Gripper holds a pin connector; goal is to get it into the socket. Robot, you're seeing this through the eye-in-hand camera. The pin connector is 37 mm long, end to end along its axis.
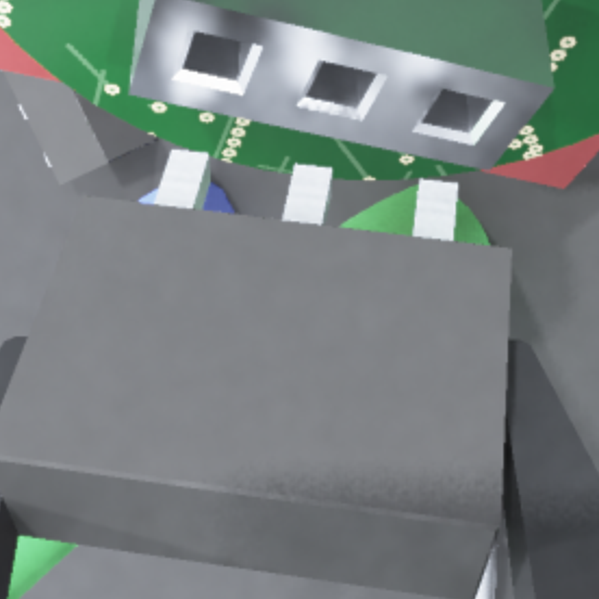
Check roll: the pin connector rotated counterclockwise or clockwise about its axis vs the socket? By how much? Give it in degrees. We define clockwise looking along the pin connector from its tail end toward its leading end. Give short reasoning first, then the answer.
Across its leading end, its midline runs from (173,162) to (455,196)
Matched to the socket, that would run from (176,131) to (443,225)
So it's rolled about 18° counterclockwise
So: 18° counterclockwise
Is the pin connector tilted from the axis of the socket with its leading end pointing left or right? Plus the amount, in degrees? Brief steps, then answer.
Leading end at (313,179)
30 mm back along its center line: (257,447)
If it were straight, that would be at (312,474)
The difference has a component of 53.4 px left
At about 12.38 px/mm, that's 53.4 / 12.38 = 4.3 mm
Its tail end leans asin(4.3 / 30) = 8° that way, so its leading end points right
So: 8° right
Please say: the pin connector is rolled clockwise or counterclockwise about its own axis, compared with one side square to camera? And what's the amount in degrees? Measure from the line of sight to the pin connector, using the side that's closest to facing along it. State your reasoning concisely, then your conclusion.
Across its leading end, its midline runs from (173,162) to (455,196)
Square to the camera, that would run from (173,150) to (452,208)
So it's rolled about 7° counterclockwise
So: 7° counterclockwise
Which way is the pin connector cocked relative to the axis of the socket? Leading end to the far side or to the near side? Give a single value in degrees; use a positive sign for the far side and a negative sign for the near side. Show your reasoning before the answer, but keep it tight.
If it were straight, the pin connector would be seen about 54° from end-on
It's seen about 46° from end-on
Its tail end leans 54 - 46 = 8° to the near side, so its leading end points to the far side
So: 8
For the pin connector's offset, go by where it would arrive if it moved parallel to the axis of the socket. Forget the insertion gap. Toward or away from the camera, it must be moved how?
Toward the camera
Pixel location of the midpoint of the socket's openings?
(341,91)
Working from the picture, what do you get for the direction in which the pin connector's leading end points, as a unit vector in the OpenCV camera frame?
[0.14, -0.76, 0.63]
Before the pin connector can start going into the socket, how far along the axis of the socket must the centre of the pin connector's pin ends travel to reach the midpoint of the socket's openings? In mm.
5.3 mm
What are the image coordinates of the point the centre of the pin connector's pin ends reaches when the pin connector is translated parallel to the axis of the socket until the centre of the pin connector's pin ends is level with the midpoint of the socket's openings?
(313,136)
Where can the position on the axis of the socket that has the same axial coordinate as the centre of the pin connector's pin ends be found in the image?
(341,135)
